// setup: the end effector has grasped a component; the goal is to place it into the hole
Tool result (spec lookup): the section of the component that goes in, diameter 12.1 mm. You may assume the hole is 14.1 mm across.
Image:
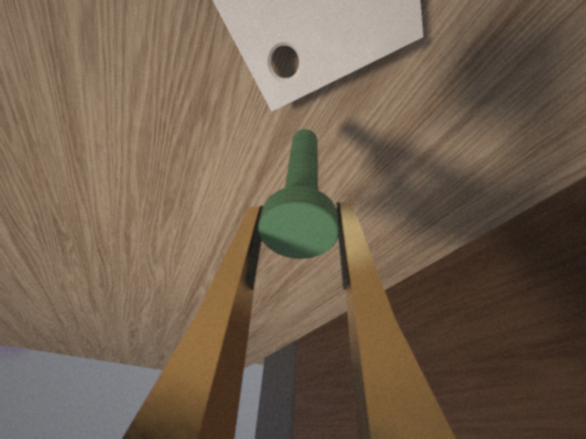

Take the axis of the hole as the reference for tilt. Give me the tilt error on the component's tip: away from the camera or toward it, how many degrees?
Away from the camera, 3°
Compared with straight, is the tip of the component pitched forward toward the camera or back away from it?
The tip is pitched back away from the camera.
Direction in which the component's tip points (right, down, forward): [0.06, -0.69, 0.72]
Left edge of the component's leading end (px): [292, 139]
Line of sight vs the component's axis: 25 deg
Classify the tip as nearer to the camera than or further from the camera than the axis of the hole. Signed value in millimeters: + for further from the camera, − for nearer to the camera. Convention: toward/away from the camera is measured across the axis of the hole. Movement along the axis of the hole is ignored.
22.6
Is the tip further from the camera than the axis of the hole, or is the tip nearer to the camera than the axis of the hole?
Further
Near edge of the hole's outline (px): [286, 45]
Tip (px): [304, 141]
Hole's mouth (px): [284, 63]
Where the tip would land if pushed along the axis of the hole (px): [306, 115]
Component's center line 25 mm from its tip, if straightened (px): [303, 172]
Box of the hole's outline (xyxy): [270, 45, 299, 79]
